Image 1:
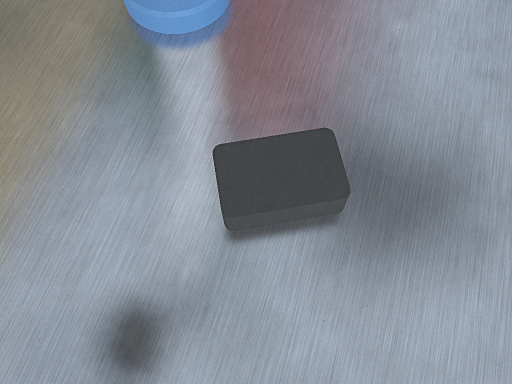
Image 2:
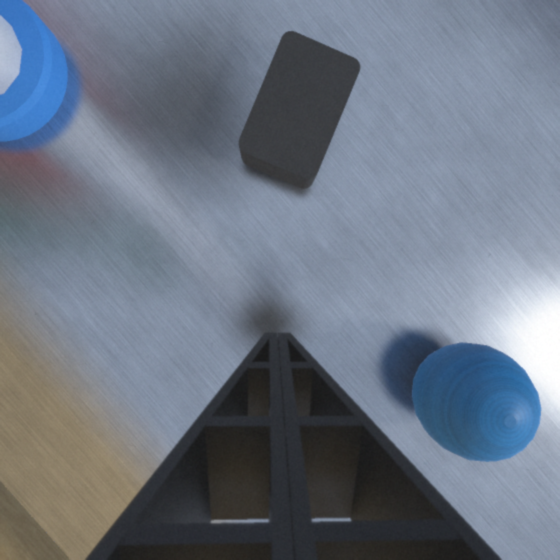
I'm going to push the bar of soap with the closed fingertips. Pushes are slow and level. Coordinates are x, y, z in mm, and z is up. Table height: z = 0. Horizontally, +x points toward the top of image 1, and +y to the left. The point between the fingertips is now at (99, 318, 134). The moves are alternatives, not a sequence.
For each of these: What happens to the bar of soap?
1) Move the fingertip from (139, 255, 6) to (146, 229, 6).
It slides along with almost no turn.
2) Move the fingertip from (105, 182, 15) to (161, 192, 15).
It slides, and turns counterclockwise by about 20° (seen from above).
